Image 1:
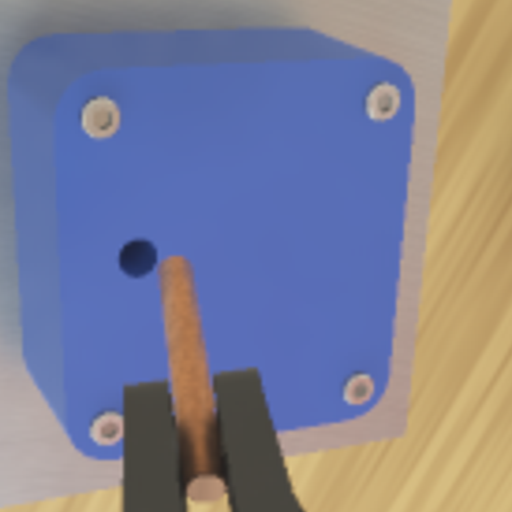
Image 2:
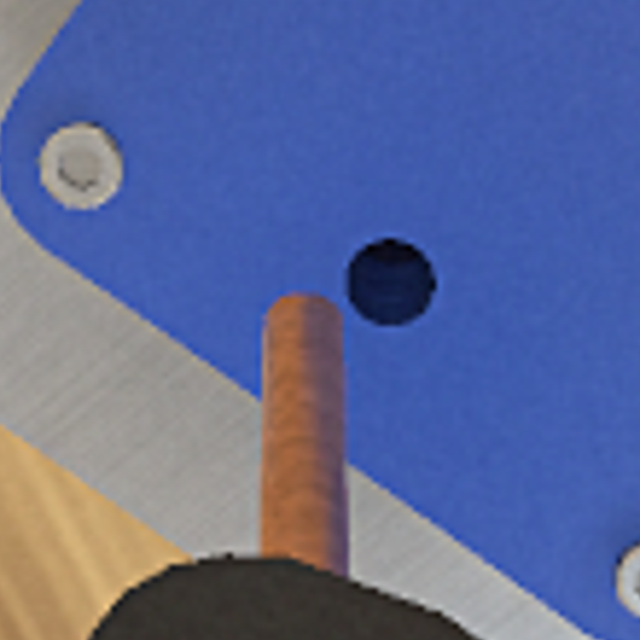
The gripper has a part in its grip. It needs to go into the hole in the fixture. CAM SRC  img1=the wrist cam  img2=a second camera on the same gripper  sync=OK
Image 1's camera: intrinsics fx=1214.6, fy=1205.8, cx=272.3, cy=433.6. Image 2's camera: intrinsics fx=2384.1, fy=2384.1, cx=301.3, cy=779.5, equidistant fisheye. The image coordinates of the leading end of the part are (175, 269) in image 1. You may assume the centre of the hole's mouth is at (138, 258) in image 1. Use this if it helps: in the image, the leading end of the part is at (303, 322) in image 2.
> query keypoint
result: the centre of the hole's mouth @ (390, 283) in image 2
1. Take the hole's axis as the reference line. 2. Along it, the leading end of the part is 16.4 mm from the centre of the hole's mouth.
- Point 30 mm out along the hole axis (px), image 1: (227, 348)
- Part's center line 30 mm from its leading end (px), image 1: (200, 447)
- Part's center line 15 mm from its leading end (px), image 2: (303, 510)
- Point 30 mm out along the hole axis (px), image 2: (378, 434)
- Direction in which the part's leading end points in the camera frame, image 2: [0.00, -0.71, 0.70]
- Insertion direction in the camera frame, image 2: [0.05, -0.42, 0.90]
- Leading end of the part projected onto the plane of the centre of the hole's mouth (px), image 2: (318, 252)
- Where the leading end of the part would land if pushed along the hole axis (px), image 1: (130, 226)
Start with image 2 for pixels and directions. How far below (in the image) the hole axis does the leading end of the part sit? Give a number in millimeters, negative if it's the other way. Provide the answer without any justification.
-1.7
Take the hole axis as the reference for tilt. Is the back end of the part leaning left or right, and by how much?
Right, 2.8°
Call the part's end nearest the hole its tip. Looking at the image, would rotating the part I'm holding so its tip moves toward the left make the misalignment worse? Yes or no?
Yes
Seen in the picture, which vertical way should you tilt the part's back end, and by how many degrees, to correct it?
Up, 20.5°
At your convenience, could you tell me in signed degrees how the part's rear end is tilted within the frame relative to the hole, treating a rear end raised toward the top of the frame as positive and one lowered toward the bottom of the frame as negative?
-20.5°
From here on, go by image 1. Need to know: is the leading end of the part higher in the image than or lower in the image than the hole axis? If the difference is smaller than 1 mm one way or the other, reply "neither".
Higher
